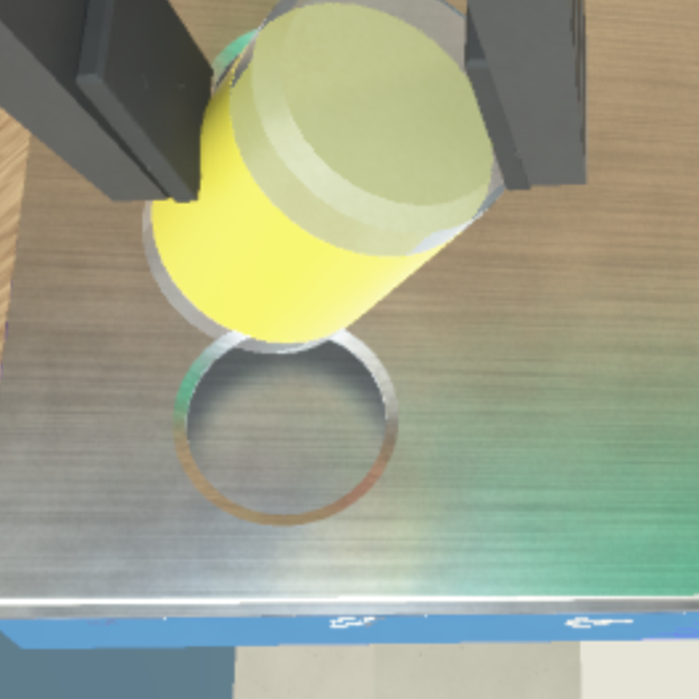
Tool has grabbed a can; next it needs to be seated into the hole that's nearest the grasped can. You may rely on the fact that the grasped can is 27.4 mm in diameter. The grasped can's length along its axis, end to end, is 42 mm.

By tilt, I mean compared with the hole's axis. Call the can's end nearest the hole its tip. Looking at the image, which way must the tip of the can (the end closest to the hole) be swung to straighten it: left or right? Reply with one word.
right

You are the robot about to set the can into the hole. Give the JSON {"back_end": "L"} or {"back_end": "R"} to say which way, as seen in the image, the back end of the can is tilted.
{"back_end": "R"}

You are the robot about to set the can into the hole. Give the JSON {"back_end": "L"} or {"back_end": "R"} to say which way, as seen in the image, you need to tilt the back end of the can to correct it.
{"back_end": "L"}

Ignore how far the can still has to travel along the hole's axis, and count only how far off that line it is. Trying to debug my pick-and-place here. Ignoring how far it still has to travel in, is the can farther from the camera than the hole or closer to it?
Farther

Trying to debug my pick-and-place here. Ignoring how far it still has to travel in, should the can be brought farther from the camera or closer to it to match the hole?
Closer

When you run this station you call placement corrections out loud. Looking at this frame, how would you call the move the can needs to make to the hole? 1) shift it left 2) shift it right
2

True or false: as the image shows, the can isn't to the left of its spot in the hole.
False

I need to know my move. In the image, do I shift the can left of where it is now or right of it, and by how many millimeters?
Right of it, 2 mm
